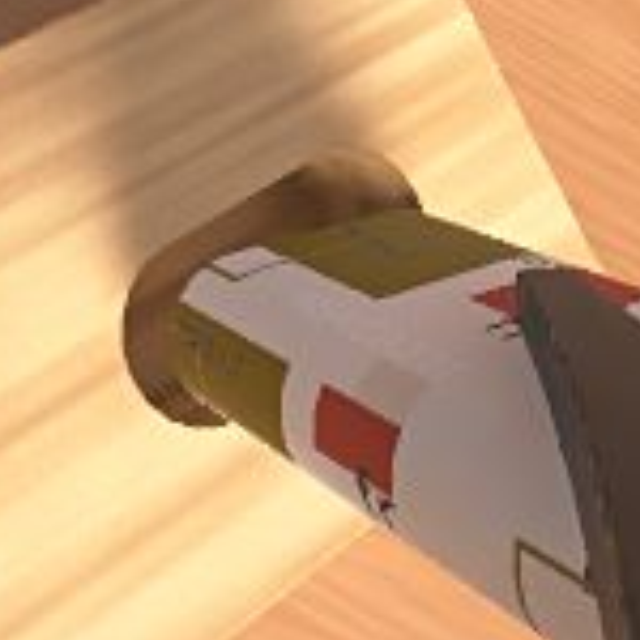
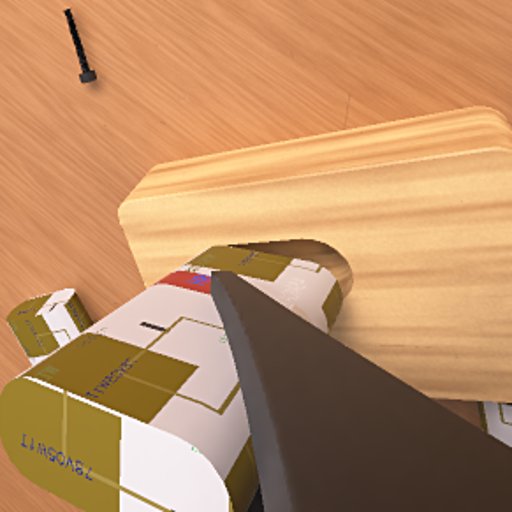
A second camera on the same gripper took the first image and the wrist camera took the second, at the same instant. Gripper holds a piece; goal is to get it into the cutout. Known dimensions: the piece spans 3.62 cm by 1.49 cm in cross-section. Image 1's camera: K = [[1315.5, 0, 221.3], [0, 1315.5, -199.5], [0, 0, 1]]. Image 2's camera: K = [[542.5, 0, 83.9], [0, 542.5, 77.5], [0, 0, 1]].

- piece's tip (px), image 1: (319,301)
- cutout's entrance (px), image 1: (284,279)
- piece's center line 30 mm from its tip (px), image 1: (521,400)
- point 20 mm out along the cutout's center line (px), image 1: (375,272)
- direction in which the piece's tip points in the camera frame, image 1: [-0.51, 0.04, 0.86]
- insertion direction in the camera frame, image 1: [-0.40, 0.34, 0.85]
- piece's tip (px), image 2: (264,282)
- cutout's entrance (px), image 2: (270,274)
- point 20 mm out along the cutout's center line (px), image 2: (255,324)
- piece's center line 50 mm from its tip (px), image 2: (188,365)
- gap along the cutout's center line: 7.1 mm
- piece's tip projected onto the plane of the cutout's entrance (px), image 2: (270,266)
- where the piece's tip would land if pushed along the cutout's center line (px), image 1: (289,302)
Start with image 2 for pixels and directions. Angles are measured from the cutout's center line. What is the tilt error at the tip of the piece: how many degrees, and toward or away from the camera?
16° away from the camera
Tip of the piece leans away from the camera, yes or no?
Yes
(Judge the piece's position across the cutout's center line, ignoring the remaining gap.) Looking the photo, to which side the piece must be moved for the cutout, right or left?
Right
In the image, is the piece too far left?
Yes
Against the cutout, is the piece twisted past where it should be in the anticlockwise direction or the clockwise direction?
clockwise
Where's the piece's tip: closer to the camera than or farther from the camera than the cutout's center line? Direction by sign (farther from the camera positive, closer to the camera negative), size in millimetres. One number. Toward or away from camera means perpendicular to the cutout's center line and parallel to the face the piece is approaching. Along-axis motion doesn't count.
-2.4
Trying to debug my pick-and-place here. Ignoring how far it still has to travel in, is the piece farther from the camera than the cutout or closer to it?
Closer
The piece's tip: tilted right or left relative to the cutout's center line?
right
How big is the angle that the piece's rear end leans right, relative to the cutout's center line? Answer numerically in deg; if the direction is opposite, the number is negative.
-9
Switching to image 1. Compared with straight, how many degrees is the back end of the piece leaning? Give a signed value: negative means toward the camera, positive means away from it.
+8°
